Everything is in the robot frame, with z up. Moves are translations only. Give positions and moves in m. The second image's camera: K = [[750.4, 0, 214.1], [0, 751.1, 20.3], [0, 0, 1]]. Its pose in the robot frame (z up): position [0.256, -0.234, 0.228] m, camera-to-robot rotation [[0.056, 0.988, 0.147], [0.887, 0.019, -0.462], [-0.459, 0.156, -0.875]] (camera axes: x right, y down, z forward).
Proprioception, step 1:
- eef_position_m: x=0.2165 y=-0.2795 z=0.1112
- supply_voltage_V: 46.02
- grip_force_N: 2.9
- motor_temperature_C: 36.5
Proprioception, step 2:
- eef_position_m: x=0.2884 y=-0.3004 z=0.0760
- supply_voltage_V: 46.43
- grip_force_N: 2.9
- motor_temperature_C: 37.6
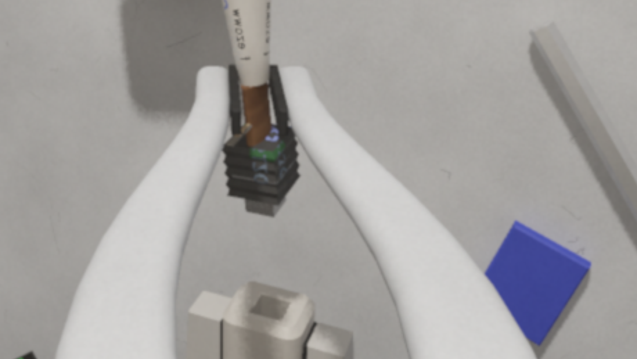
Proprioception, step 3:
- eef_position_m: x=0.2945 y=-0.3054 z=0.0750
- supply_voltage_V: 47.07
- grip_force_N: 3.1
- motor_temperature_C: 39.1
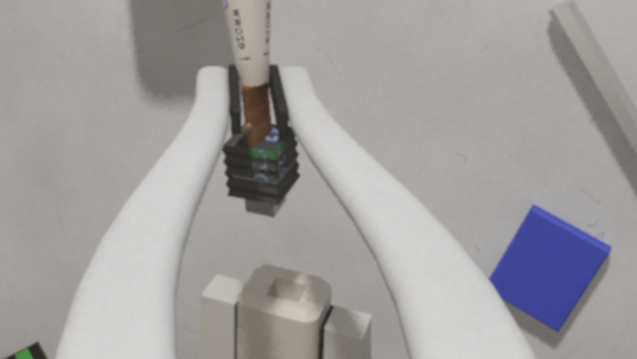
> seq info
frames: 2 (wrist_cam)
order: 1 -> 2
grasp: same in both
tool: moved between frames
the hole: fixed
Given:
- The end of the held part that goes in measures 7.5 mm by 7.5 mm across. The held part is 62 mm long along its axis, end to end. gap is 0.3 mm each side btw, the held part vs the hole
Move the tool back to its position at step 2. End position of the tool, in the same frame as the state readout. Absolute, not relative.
x=0.2884 y=-0.3004 z=0.0760
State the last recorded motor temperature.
39.1 C
